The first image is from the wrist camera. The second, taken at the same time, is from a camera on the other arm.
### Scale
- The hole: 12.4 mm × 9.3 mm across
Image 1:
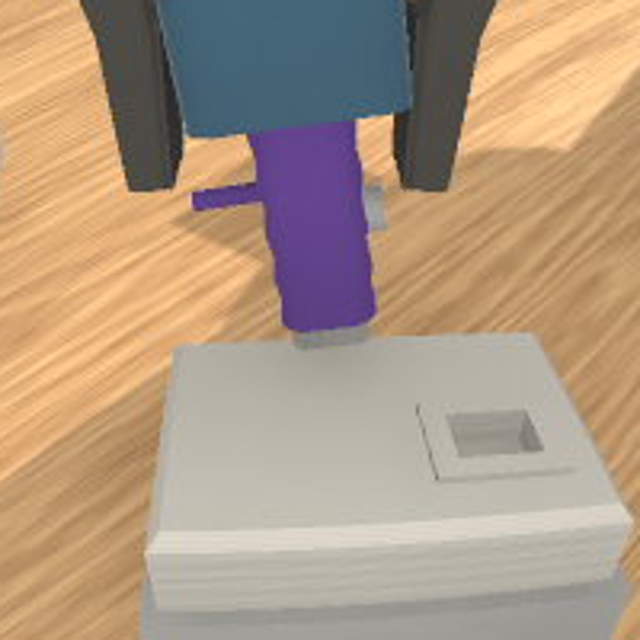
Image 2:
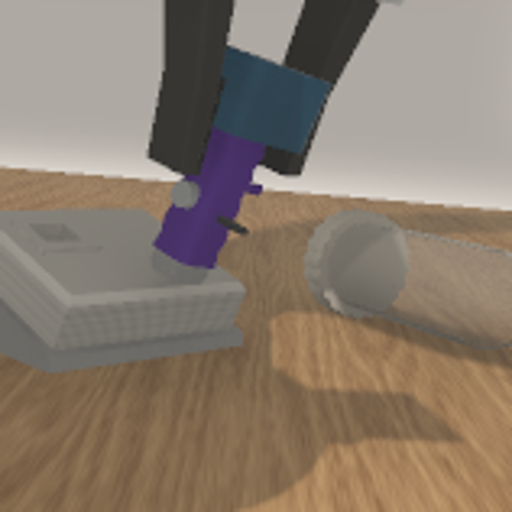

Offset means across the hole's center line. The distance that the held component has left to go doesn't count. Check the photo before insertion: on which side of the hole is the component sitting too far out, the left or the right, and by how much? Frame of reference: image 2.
The right, 33 mm
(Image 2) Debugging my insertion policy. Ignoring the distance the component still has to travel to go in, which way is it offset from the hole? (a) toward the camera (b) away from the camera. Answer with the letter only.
a
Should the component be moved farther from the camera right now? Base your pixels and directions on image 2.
Yes
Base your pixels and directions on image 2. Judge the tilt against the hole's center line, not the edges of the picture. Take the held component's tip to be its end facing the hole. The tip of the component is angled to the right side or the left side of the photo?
It is angled to the left side.
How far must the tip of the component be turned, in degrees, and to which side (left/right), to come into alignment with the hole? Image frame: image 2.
2 degrees, right
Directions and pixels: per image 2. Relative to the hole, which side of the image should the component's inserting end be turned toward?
Right
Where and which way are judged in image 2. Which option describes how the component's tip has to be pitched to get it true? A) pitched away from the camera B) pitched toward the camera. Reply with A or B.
A
